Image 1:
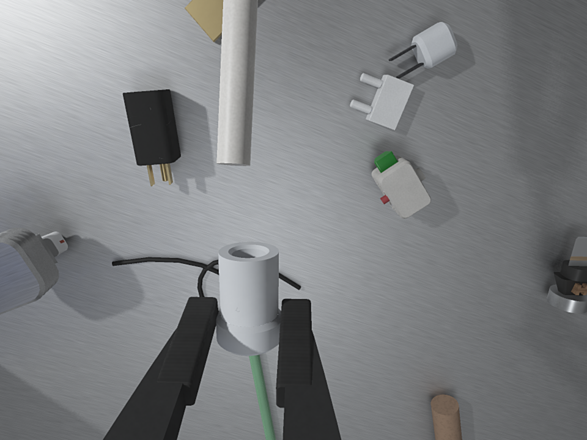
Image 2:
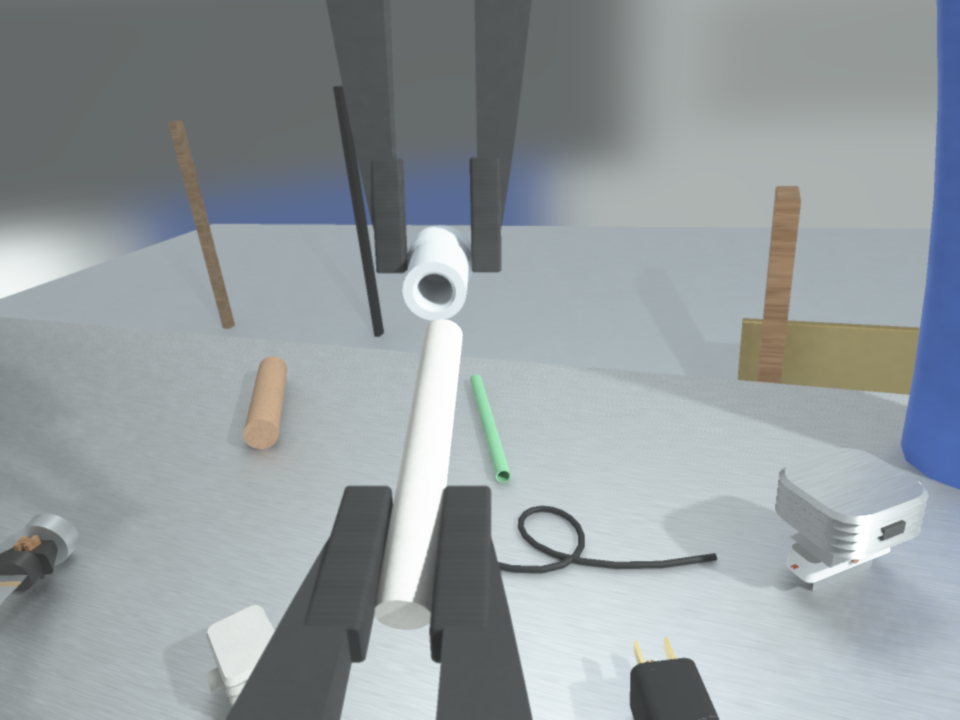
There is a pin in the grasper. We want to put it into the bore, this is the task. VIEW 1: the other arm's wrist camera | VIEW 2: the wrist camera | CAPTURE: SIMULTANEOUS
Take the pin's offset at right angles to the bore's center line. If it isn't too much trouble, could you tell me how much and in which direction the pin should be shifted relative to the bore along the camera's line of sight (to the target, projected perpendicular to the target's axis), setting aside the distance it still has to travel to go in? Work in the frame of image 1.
1.3 mm toward the camera
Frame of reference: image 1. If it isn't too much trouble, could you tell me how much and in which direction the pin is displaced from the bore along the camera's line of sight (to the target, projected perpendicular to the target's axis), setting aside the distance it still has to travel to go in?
1.3 mm away from the camera
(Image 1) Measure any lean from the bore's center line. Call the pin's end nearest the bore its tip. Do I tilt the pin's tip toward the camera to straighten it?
No.
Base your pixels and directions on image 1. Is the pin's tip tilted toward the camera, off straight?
Yes.
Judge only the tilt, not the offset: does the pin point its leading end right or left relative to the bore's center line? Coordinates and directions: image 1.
left
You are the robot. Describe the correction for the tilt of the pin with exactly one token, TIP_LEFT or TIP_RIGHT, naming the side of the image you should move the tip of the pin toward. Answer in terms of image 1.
TIP_RIGHT
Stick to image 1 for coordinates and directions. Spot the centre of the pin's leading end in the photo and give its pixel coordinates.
(233, 164)
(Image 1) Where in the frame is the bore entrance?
(248, 251)
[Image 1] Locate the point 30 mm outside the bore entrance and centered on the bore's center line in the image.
(247, 152)
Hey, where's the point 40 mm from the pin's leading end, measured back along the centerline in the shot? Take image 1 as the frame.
(239, 24)
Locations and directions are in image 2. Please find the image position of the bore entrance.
(434, 291)
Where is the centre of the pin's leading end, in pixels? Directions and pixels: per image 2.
(443, 334)
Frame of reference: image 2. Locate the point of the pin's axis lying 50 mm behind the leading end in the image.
(420, 491)
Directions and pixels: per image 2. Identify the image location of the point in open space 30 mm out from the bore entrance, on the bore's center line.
(425, 339)
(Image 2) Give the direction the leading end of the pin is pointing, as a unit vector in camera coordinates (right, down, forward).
[0.05, -0.65, 0.76]
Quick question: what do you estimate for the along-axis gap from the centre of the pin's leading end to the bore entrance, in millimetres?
26.3 mm
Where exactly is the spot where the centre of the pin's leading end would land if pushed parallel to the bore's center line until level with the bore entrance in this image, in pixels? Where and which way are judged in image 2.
(449, 294)
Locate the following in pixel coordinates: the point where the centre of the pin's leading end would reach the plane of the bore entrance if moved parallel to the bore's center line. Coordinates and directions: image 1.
(235, 249)
